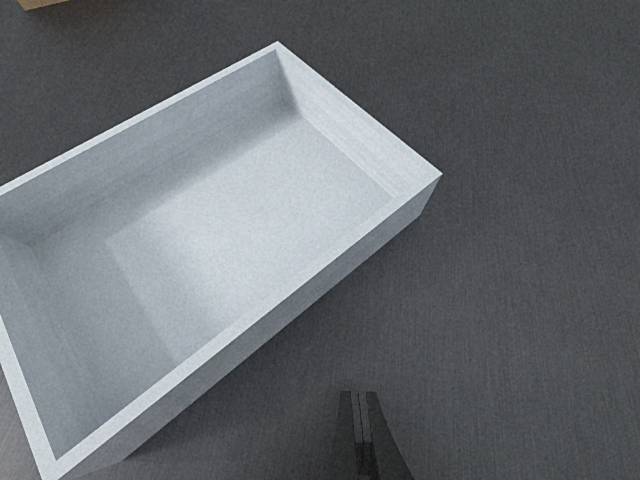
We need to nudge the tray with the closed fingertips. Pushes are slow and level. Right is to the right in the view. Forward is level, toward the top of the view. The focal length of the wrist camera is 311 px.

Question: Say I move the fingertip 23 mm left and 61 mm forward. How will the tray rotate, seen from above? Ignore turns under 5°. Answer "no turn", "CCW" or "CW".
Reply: CCW

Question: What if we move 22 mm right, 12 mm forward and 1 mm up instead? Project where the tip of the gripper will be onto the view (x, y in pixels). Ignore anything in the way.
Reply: [420, 367]
